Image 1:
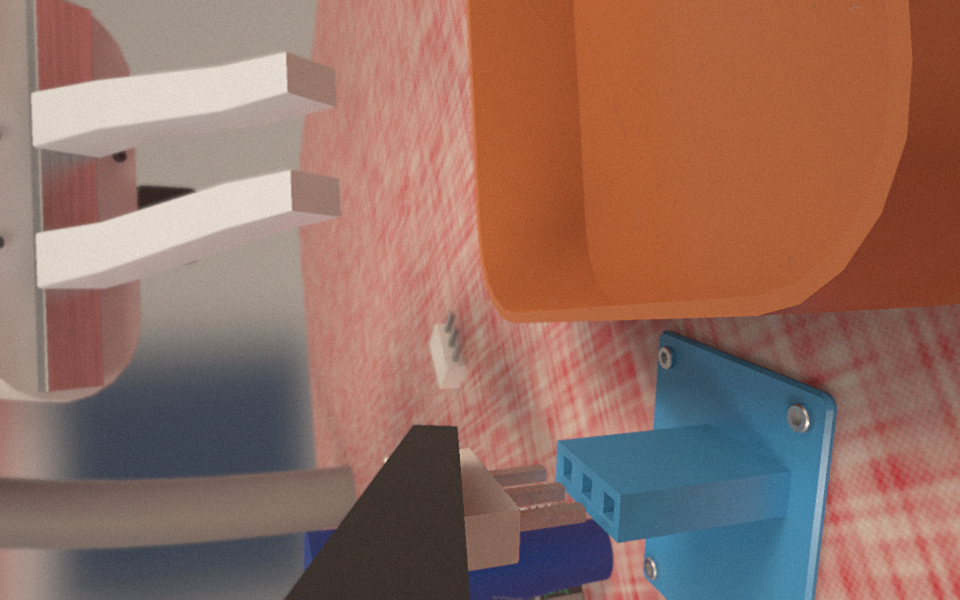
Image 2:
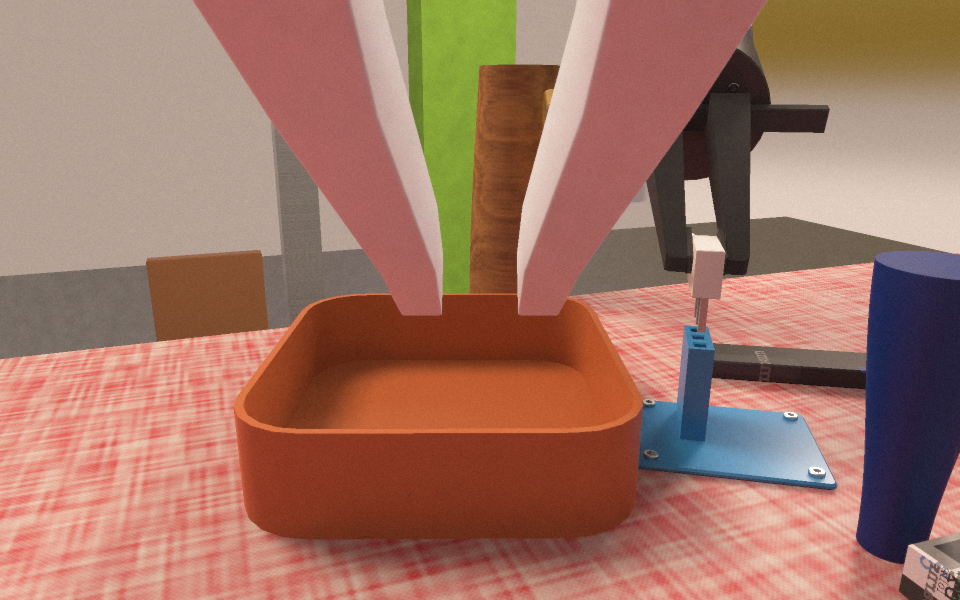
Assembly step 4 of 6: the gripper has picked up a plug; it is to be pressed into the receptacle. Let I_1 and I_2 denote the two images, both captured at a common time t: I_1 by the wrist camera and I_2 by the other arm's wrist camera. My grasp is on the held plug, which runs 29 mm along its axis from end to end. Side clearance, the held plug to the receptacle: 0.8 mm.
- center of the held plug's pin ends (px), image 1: (562, 491)
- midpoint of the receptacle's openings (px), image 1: (585, 487)
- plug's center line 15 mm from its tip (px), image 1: (481, 501)
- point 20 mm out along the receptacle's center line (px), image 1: (479, 501)
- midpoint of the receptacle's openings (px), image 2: (698, 337)
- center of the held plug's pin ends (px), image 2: (699, 323)
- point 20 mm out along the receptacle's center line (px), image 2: (704, 282)
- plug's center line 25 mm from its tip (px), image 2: (706, 254)
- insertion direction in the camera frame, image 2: [0.00, 0.96, 0.29]
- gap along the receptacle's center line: 0.48 cm
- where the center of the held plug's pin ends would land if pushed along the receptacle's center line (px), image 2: (698, 336)
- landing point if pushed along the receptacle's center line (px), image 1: (586, 487)
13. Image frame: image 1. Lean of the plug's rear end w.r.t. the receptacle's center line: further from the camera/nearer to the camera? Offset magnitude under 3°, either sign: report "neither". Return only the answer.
neither
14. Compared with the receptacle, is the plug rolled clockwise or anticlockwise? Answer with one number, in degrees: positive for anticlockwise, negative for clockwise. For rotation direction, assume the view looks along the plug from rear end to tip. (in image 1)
0.0
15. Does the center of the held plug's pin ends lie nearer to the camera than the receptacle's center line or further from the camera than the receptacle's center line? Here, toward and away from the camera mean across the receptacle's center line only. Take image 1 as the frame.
nearer
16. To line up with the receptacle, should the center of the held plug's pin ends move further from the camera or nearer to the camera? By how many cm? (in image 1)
further, 0.06 cm
